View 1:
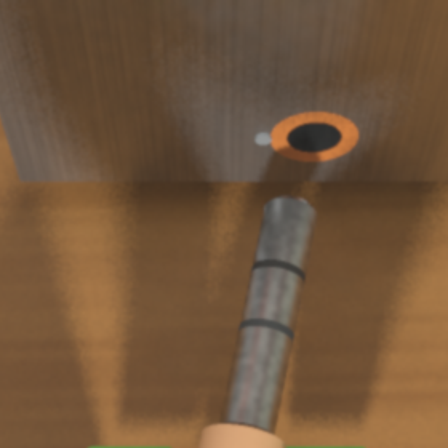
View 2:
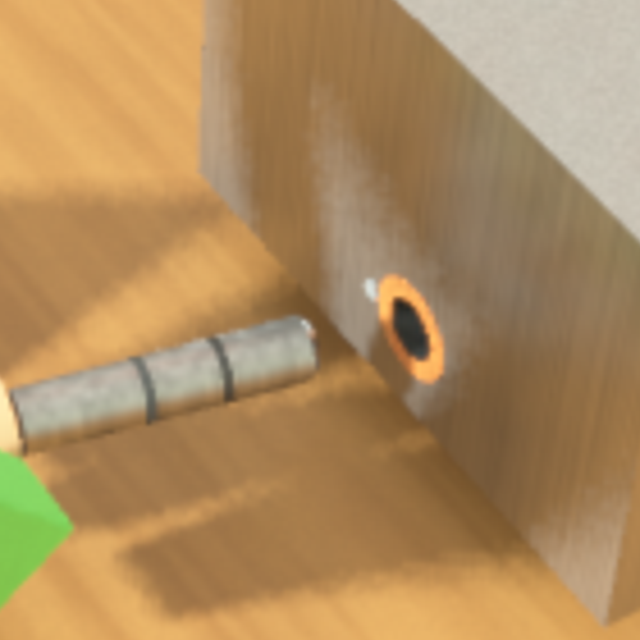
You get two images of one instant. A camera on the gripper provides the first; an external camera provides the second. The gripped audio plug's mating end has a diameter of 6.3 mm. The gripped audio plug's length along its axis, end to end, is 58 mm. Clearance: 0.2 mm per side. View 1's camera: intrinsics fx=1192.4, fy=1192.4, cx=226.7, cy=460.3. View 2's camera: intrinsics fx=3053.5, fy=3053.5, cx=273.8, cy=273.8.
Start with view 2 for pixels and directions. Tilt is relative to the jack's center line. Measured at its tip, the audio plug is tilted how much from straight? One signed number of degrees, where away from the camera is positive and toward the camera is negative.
-6°
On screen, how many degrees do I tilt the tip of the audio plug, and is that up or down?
9°, up
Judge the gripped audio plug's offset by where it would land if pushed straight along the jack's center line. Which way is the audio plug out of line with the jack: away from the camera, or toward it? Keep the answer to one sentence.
It is out of line away from the camera.
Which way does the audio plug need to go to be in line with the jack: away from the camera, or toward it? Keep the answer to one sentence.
It needs to go toward the camera.
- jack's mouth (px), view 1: (314, 137)
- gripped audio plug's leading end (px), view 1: (292, 205)
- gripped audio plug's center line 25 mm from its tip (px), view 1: (252, 399)
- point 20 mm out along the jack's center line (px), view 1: (318, 288)
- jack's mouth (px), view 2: (410, 329)
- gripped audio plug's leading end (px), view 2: (311, 346)
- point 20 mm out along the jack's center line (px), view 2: (231, 410)
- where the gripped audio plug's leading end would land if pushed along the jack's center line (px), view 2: (393, 309)
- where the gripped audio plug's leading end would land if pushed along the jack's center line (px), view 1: (291, 136)
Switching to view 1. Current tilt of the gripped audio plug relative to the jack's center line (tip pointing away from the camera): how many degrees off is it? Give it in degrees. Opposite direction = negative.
1
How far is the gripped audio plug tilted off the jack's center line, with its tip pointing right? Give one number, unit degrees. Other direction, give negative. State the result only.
11
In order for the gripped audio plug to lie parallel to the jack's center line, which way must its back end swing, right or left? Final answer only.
right
